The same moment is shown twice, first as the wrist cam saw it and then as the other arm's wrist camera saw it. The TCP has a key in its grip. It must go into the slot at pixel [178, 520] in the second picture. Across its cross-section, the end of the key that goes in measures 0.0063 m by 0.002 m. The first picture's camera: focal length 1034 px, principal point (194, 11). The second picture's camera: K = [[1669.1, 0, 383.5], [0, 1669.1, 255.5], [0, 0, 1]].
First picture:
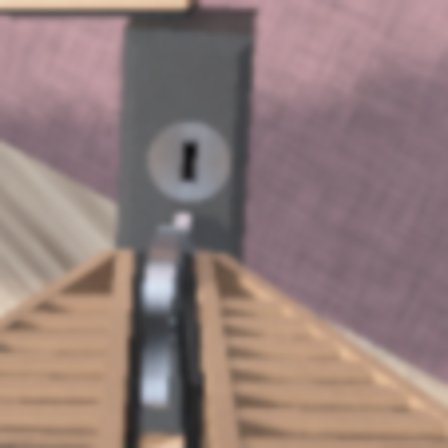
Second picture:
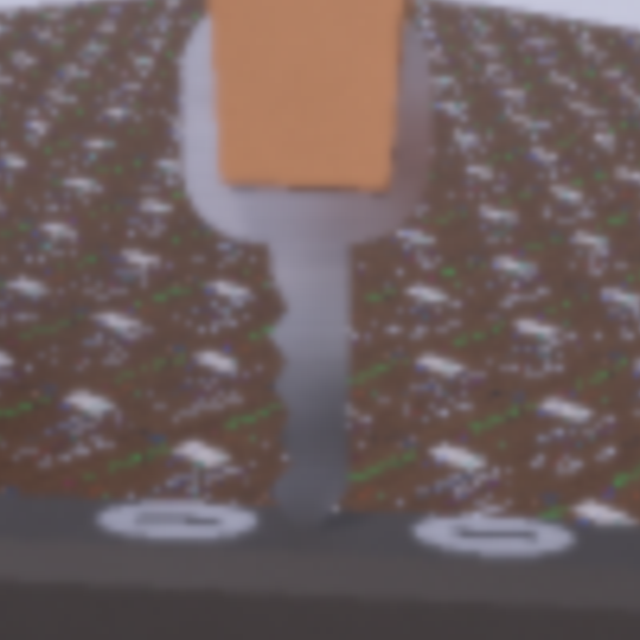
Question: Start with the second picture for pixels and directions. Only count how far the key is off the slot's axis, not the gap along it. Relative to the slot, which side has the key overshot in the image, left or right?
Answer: Right

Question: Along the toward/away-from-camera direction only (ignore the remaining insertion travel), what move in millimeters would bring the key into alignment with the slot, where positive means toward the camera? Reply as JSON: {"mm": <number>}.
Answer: {"mm": -1}

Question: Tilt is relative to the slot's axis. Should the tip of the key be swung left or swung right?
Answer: It should be swung left.

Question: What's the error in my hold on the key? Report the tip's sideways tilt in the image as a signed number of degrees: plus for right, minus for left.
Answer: 2°

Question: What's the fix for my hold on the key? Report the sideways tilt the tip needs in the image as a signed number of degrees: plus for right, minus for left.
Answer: -2°
